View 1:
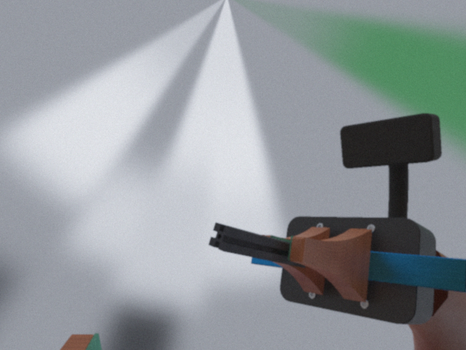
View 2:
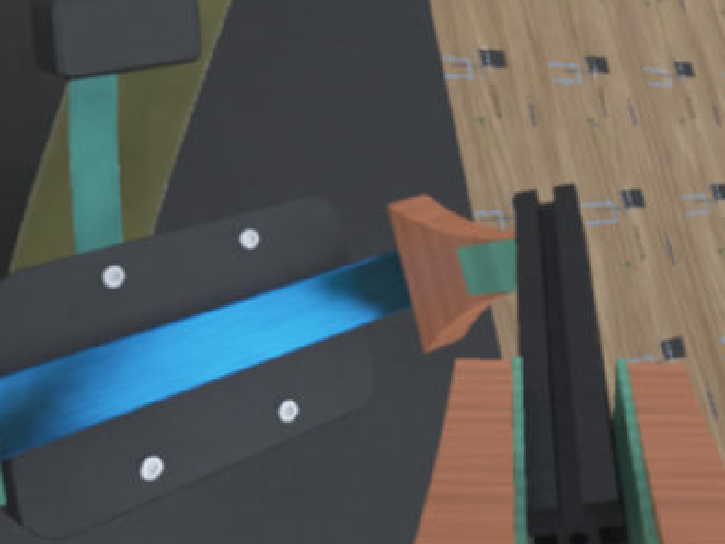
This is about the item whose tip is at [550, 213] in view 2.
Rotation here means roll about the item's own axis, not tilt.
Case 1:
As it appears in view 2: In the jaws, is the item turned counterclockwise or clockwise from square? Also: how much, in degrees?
counterclockwise, 12°

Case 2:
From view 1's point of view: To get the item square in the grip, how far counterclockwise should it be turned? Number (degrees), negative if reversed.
12

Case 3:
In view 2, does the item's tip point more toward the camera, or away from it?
away
